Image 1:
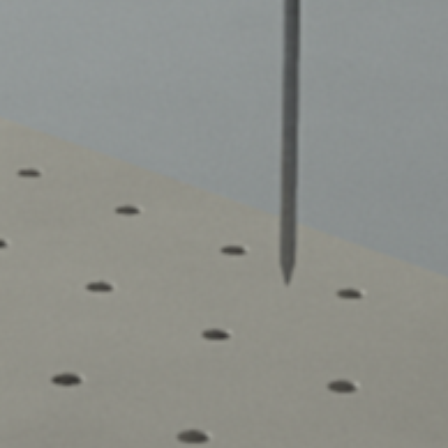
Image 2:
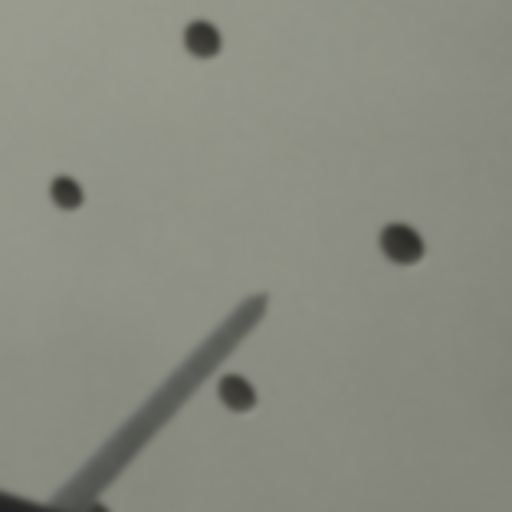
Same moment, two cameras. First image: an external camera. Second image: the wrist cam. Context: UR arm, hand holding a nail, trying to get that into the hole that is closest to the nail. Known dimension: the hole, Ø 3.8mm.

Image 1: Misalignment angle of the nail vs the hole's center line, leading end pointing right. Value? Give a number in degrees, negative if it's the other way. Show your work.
Leading end at (287, 285)
30 mm back along its center line: (291, 54)
If it were straight, that would be at (289, 55)
The difference has a component of 1.3 px right
At about 8.23 px/mm, that's 1.3 / 8.23 = 0.2 mm
Its tail end leans asin(0.2 / 30) = 0° that way
Answer: 0
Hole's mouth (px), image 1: (343, 386)
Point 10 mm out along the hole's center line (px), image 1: (344, 313)
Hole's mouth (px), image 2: (402, 246)
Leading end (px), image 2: (267, 294)
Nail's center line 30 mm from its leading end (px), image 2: (93, 476)
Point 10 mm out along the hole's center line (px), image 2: (367, 291)
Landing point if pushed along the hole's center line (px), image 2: (322, 234)
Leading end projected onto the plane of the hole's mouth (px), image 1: (286, 385)

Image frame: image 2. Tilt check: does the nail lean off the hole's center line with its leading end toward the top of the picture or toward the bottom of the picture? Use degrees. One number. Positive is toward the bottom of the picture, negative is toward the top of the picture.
1

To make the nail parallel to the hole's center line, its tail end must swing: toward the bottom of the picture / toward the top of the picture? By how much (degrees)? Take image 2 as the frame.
Down, 1°
